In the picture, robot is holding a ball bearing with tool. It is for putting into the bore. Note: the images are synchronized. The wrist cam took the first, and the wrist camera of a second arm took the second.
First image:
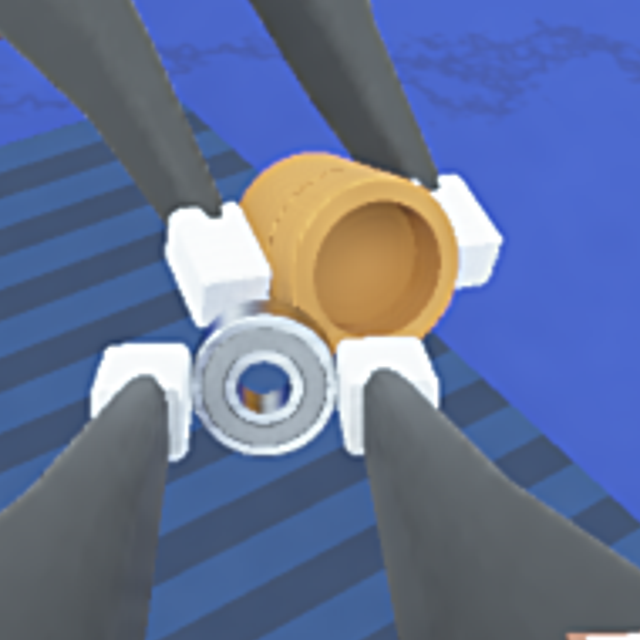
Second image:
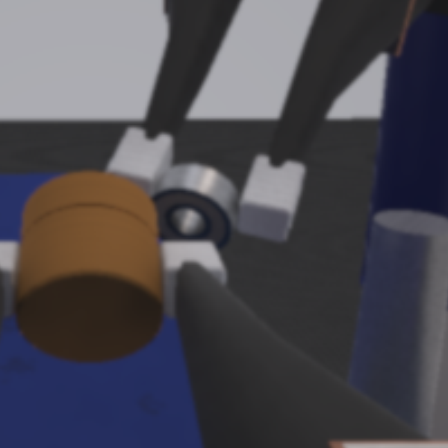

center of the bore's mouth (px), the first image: [378, 270]
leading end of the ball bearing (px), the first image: [263, 368]
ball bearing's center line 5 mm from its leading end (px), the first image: [264, 381]
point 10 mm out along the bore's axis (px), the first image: [412, 287]
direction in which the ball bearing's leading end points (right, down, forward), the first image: [0.01, -0.29, 0.96]
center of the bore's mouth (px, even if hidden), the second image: [89, 219]
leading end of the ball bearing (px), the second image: [188, 221]
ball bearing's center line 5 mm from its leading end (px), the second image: [194, 205]
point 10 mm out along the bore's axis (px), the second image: [89, 183]
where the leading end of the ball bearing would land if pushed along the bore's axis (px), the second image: [191, 249]
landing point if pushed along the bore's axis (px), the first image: [243, 352]
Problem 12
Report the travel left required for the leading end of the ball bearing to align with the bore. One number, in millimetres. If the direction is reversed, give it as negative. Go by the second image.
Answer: 19
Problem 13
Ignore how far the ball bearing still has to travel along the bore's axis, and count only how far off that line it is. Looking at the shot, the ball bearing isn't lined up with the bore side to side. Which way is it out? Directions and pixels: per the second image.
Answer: Right
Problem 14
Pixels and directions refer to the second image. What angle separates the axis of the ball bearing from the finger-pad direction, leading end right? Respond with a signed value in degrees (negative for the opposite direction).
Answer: 0
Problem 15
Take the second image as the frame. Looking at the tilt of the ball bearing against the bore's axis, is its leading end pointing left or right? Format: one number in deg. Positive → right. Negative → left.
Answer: -20
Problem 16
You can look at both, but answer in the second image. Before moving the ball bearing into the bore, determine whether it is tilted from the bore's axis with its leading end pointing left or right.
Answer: left
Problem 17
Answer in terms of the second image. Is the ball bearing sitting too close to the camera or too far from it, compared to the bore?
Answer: Too far
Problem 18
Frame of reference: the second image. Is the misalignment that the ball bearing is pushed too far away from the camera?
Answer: Yes
